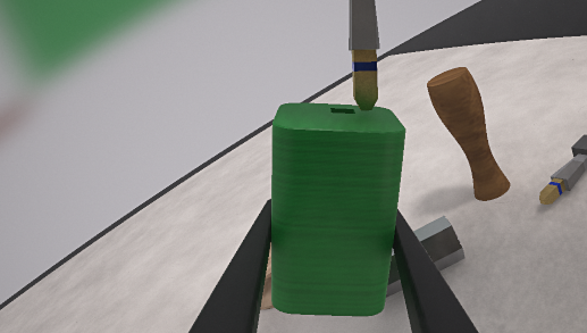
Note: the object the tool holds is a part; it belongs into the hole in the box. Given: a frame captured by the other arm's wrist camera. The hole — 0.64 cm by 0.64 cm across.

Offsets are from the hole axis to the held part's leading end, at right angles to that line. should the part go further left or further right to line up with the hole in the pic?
further left
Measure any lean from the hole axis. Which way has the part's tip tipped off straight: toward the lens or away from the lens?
Toward the lens, by 5°.
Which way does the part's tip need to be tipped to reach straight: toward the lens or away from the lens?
Away from the lens, by 5°.
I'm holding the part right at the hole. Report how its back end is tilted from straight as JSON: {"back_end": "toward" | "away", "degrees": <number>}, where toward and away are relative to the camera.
{"back_end": "away", "degrees": 5}
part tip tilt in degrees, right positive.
5
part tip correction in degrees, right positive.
-5
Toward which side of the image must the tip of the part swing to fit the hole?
Left
